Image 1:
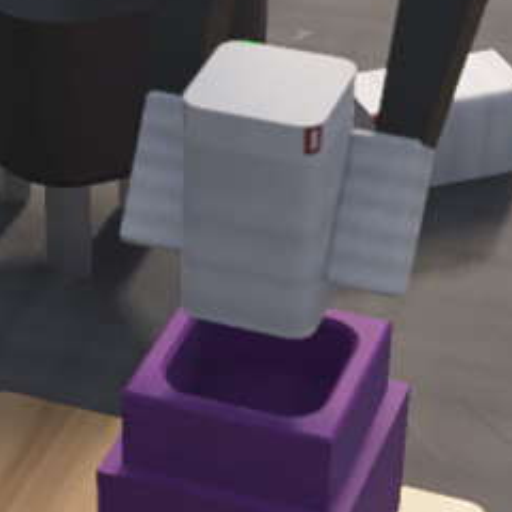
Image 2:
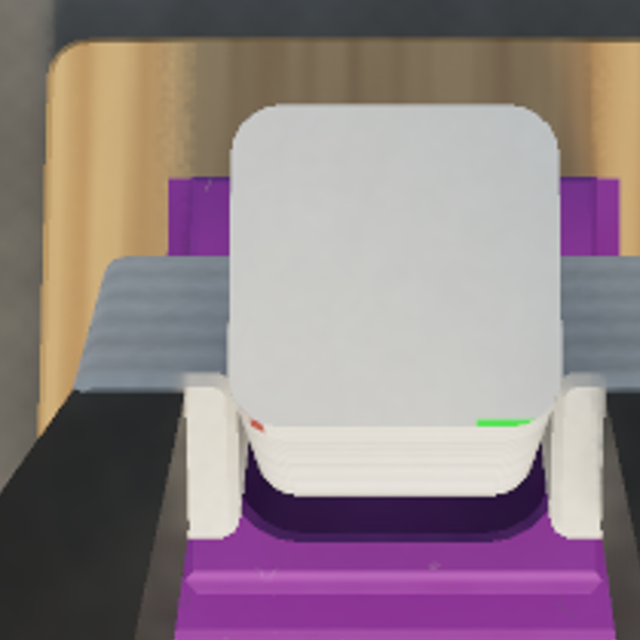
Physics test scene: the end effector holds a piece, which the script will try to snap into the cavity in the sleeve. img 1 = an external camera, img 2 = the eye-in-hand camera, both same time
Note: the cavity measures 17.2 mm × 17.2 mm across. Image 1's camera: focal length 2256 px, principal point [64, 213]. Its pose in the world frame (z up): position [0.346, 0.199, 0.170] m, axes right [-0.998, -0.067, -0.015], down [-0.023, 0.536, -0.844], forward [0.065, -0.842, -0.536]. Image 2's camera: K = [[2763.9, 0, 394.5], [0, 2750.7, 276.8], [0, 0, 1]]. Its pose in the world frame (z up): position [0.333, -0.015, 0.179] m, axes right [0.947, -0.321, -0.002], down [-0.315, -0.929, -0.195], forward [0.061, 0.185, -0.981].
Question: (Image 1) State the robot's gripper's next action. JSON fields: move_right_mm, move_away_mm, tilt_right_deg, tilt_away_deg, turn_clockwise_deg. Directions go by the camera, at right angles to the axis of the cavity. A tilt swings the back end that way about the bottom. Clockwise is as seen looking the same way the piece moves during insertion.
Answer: {"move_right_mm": -0.1, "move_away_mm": -0.5, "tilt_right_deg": 0, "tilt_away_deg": 0, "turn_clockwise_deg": 0}
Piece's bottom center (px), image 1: [263, 290]
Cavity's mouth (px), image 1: [259, 354]
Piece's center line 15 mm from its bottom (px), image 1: [267, 164]
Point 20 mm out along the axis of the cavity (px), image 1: [266, 191]
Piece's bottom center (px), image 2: [395, 359]
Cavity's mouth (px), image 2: [393, 374]
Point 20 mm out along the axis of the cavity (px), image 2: [392, 305]
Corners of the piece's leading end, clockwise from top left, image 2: [258, 225], [531, 225], [533, 495], [256, 495]
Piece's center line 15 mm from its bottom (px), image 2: [395, 304]
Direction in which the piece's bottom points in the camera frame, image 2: [0.00, 0.20, 0.98]
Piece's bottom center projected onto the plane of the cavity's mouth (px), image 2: [395, 382]
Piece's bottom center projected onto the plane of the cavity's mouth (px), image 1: [260, 352]
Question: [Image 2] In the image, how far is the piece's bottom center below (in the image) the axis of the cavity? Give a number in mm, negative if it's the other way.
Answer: 0
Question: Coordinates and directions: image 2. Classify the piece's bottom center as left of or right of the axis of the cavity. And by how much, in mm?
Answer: 0 mm
